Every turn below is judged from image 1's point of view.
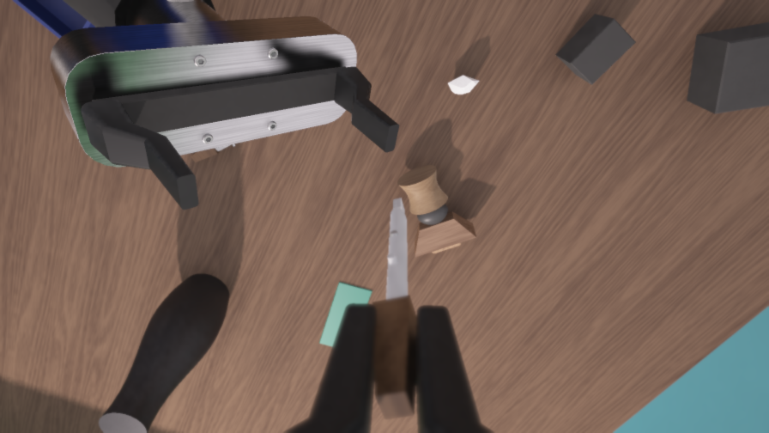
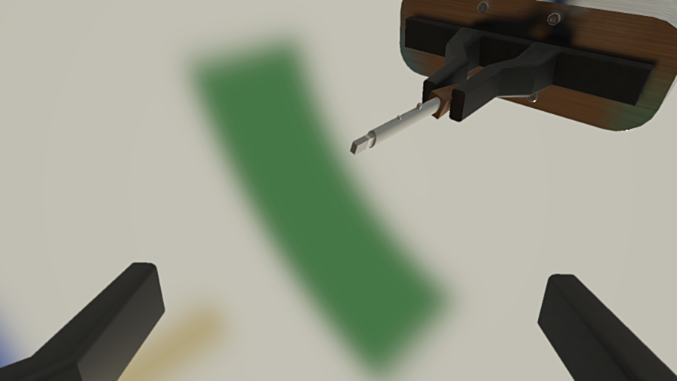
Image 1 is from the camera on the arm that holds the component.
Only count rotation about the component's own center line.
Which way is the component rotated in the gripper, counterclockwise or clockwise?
Counterclockwise
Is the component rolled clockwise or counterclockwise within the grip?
Counterclockwise
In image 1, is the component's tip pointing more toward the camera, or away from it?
Away
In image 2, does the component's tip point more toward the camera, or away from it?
Toward
